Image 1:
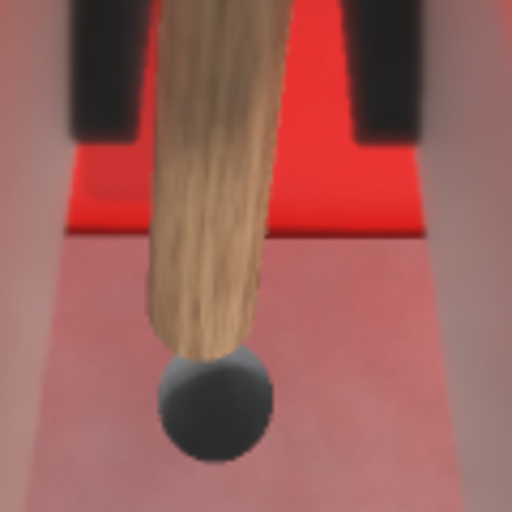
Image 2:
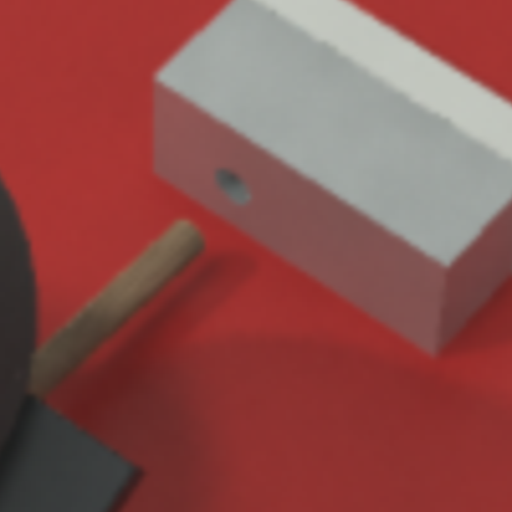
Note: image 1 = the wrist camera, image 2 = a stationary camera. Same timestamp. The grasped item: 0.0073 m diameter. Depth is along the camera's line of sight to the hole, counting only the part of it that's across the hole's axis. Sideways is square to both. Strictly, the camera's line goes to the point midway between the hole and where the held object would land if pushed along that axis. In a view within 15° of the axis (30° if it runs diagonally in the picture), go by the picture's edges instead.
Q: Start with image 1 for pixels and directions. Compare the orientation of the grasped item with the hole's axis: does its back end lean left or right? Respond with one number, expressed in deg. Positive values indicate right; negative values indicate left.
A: 3
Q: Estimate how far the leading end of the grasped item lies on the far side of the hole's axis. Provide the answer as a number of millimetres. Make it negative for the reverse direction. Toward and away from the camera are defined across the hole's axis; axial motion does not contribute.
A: 0
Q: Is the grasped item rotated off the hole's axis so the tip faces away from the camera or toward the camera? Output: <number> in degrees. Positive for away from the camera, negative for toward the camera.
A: 0
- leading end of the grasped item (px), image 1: (201, 303)
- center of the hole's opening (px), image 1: (215, 398)
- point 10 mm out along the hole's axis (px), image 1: (214, 332)
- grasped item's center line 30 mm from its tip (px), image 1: (222, 48)
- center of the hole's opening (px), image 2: (232, 186)
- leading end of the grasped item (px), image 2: (190, 235)
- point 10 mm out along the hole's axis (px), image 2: (199, 220)
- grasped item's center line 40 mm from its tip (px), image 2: (44, 371)
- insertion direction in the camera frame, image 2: [0.62, -0.70, 0.36]
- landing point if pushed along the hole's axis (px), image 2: (236, 189)
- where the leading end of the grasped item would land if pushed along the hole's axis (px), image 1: (204, 394)
